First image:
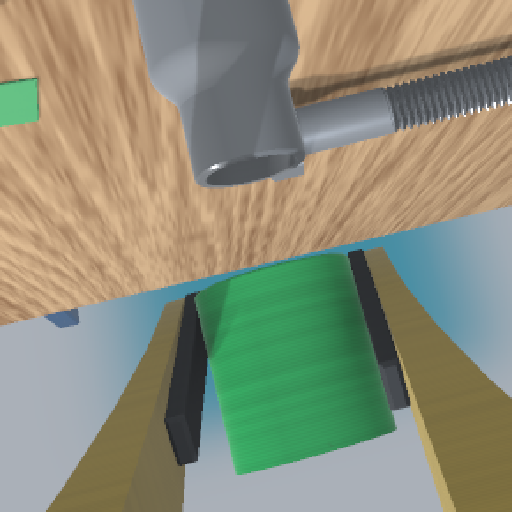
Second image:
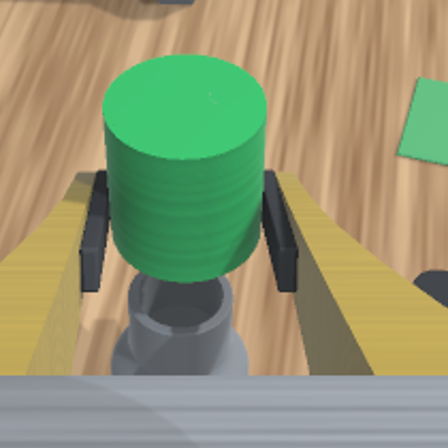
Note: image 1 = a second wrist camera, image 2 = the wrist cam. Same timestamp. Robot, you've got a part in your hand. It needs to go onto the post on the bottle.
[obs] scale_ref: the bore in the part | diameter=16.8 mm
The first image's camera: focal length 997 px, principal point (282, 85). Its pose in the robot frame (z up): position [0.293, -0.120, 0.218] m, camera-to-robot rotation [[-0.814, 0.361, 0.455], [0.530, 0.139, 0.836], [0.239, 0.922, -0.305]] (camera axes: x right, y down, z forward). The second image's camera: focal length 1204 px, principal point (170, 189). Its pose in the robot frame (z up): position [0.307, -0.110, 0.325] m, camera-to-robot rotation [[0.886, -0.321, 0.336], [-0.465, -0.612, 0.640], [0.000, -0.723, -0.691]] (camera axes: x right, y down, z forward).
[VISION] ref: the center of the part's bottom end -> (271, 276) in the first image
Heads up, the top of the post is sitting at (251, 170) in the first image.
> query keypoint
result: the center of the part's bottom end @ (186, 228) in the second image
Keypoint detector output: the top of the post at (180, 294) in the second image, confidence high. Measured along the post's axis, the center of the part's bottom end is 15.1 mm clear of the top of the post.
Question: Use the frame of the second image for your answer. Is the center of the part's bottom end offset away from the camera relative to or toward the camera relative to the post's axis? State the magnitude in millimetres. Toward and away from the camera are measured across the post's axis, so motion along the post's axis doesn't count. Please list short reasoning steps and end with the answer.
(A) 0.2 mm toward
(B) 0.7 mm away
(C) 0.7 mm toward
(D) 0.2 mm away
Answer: The second image: leading end at (186, 228), post at (180, 294)
The first image: leading end at (271, 276), post at (251, 170)
Let g be the gap along the axis, d the offset away from the second image's camera, and s the offset to the right in the second image
s ≈ 0.7 mm
In the second image it looks 9.5 mm out along the axis: 0.66 g + 0.75 d = 9.5
In the first image it looks 14.6 mm out along the axis: 0.97 g + 0.23 d + 0.01 s = 14.6
Solving: g = 15.2 mm, d = -0.7 mm
=> C
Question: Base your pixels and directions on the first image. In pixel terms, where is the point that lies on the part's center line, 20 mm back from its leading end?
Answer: (310, 426)
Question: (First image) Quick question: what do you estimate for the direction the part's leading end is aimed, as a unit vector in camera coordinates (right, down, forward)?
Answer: [-0.26, -0.92, 0.30]
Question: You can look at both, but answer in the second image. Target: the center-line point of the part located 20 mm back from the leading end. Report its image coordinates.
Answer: (184, 122)
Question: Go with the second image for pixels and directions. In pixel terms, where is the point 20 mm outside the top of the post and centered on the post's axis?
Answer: (181, 200)
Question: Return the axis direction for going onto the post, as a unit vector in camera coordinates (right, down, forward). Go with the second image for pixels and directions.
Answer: [0.00, 0.72, 0.69]
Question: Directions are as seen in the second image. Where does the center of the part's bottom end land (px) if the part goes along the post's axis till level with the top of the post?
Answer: (185, 297)
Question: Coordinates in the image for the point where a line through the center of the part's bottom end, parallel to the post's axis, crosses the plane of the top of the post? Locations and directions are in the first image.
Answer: (245, 170)
